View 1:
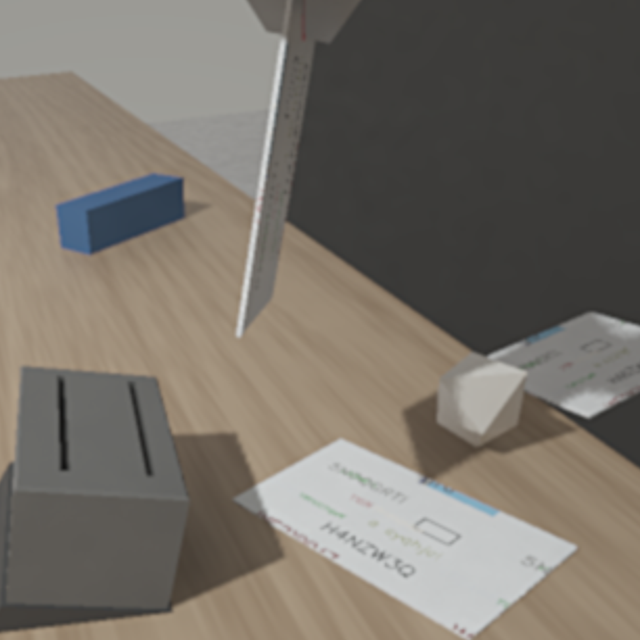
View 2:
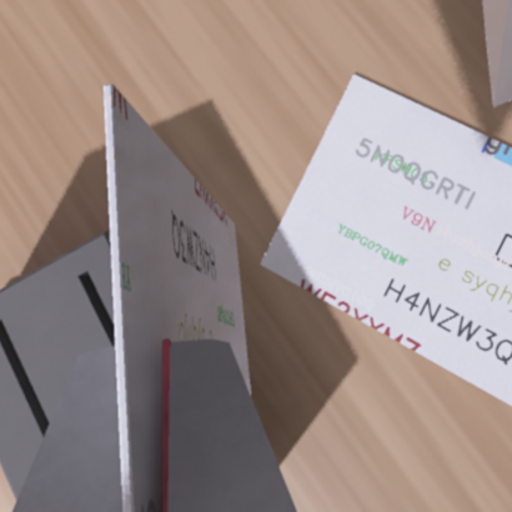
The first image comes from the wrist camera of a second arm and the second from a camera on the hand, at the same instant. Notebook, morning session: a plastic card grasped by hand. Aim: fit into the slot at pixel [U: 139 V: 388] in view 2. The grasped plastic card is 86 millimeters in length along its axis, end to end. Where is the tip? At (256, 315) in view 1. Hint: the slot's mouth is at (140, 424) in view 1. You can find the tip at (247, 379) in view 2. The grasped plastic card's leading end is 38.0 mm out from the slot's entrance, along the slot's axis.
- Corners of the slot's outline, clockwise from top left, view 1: (127, 381), (135, 381), (156, 476), (146, 476)
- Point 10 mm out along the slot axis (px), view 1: (145, 393)
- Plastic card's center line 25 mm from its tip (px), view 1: (272, 217)
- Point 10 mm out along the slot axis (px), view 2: (132, 396)
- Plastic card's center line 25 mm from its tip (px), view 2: (226, 381)
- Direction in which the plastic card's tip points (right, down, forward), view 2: [0.21, 0.33, 0.92]
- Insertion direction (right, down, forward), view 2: [0.13, 0.22, 0.97]
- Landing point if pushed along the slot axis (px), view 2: (252, 355)
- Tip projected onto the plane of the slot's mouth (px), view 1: (228, 439)

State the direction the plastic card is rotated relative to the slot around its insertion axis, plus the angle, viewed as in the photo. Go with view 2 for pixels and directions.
clockwise, 23.4°

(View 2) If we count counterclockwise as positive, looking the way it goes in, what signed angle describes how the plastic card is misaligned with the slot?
-23.4°

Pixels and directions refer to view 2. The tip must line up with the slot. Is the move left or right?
Left

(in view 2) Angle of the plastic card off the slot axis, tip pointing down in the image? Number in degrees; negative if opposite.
6.7

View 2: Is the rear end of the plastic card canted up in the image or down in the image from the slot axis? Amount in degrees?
6.7 degrees up

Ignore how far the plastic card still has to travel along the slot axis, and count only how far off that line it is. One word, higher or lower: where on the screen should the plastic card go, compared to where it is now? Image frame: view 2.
lower

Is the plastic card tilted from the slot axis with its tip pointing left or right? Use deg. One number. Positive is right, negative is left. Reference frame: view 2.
5.0
